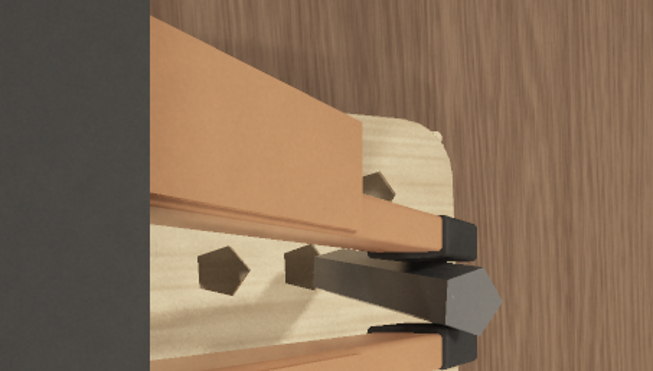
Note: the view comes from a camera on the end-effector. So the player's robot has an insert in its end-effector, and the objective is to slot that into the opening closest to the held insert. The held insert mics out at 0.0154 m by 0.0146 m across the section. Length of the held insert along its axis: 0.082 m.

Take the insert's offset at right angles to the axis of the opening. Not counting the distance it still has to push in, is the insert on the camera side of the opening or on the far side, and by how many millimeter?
On the far side, 2.6 mm.
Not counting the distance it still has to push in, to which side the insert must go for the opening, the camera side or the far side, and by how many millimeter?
To the camera side, 2.6 mm.
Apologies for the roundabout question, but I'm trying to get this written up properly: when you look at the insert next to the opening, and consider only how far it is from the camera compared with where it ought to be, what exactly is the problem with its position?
It's too far from the camera
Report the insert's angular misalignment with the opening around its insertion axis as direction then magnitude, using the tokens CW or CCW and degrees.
CW 4
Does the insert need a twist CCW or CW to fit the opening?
It needs a 4° twist CCW.
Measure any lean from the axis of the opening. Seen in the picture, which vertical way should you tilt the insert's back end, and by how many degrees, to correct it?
Up, 4°
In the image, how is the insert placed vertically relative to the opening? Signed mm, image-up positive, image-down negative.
-1.2 mm
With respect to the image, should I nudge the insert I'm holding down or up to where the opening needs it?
up
